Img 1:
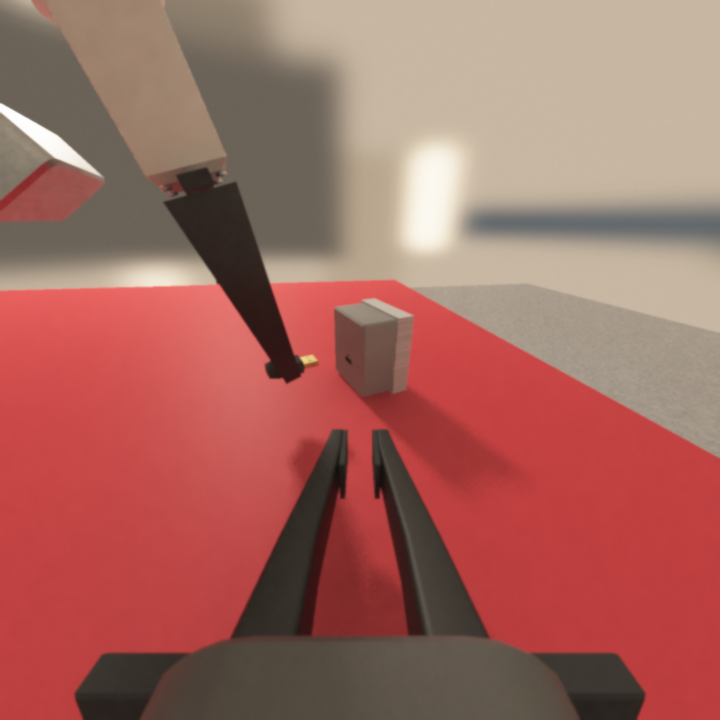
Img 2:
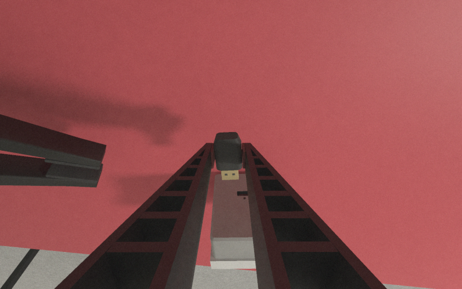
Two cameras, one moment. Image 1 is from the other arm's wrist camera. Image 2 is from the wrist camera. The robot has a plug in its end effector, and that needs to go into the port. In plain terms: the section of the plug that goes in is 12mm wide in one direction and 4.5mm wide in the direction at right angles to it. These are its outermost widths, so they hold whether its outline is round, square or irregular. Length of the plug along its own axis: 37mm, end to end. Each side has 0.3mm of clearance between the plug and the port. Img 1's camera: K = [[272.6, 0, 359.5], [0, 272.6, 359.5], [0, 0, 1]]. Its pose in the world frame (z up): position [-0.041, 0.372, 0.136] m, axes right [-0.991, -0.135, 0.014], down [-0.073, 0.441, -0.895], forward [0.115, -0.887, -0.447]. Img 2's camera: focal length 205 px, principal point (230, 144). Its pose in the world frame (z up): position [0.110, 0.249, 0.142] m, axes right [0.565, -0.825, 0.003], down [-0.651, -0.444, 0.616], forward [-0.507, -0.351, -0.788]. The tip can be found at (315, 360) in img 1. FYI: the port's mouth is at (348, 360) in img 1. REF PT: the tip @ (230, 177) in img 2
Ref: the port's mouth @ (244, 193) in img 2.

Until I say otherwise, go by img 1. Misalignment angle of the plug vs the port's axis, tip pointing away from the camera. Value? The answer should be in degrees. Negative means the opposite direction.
+2
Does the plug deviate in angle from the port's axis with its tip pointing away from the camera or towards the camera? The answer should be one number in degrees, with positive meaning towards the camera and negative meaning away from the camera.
-2
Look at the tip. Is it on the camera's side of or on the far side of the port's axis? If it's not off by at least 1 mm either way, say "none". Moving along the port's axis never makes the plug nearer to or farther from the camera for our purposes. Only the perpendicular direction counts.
Camera's side
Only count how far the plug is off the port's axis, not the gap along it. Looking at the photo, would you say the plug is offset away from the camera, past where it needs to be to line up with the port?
No
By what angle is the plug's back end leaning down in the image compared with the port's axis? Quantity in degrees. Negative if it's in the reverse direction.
+1
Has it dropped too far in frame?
No
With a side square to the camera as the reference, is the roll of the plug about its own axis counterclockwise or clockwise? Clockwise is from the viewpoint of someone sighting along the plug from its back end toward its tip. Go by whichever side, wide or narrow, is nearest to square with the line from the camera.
Clockwise
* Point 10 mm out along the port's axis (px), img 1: (338, 362)
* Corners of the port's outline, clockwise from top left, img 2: (237, 191), (251, 190), (251, 195), (237, 195)
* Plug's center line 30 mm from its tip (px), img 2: (227, 145)
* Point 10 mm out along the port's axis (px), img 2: (244, 185)
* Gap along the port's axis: 34 mm
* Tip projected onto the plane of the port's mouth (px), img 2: (231, 205)
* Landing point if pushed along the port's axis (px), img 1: (354, 352)
